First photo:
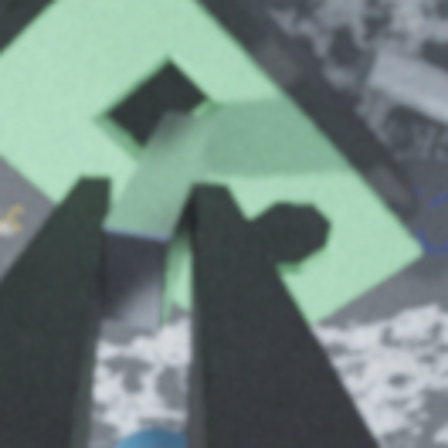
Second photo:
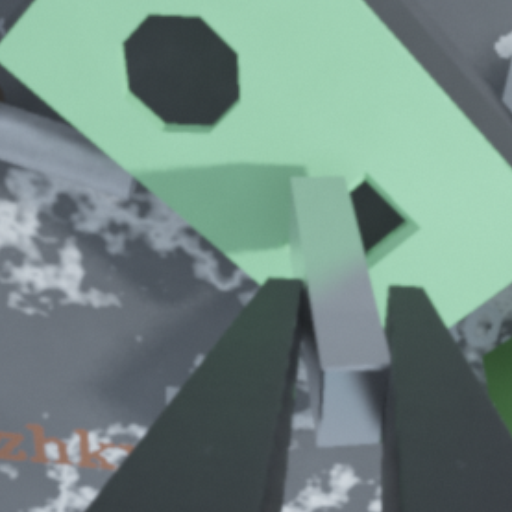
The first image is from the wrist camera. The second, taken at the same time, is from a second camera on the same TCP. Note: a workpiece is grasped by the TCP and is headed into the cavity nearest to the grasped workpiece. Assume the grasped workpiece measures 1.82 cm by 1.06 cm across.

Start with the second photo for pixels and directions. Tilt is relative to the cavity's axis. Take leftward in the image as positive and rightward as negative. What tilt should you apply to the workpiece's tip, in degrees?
-9°
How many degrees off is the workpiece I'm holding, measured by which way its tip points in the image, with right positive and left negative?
-9°
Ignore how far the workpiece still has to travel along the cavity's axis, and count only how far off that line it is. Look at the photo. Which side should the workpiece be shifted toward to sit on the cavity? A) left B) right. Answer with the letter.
B
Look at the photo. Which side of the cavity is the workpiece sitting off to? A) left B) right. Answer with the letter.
A
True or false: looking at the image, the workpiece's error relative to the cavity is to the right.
False
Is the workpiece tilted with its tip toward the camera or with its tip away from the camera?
It's tilted 7° with its tip toward the camera.
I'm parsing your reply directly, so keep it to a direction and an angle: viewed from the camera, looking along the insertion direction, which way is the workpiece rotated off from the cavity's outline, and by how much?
counterclockwise 43°
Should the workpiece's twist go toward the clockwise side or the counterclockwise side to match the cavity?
clockwise
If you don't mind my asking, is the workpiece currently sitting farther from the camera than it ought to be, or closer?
closer
